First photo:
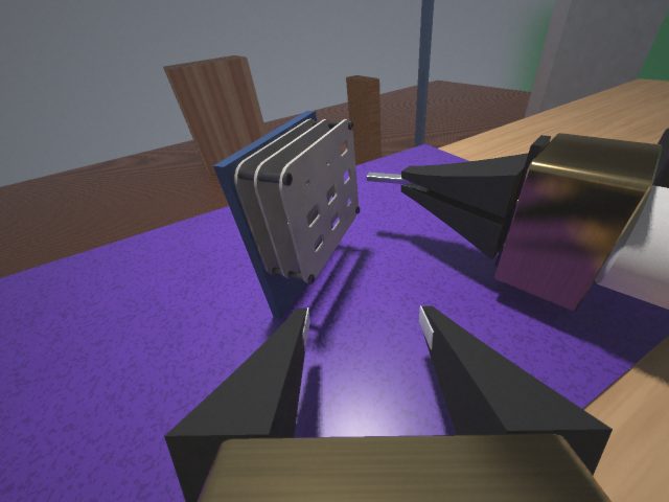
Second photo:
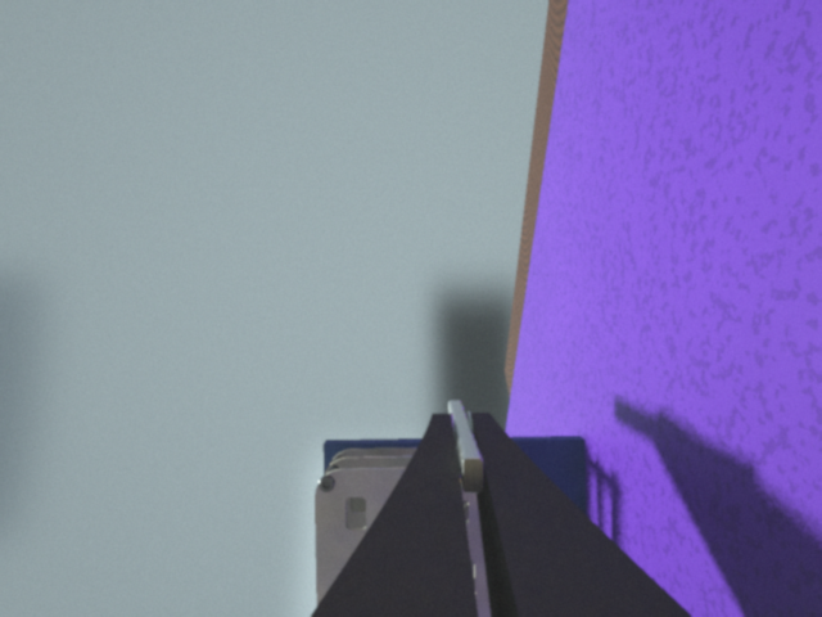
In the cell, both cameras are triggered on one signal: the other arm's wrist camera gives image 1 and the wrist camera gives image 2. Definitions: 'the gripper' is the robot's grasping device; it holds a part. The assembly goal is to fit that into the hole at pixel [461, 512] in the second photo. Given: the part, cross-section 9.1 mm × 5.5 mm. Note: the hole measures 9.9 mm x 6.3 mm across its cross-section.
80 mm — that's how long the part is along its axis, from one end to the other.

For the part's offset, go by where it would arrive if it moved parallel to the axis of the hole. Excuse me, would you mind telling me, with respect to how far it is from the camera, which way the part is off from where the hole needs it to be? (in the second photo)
Too near the camera
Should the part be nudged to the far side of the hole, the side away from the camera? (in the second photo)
Yes
